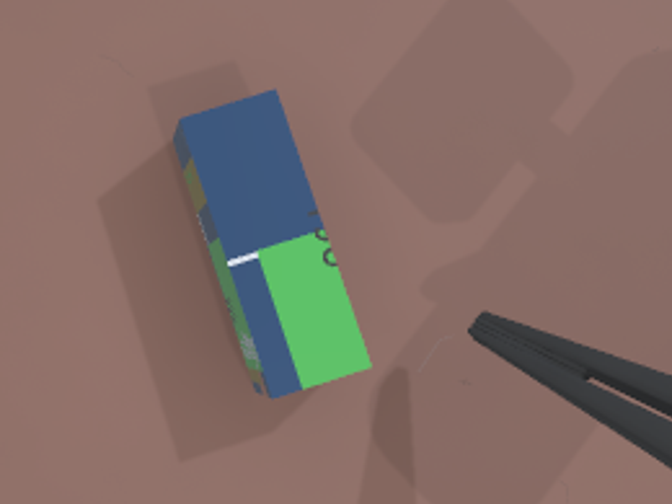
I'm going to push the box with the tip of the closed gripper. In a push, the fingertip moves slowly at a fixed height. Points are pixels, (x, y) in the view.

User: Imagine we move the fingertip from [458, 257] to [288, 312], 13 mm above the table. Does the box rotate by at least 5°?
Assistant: Yes.
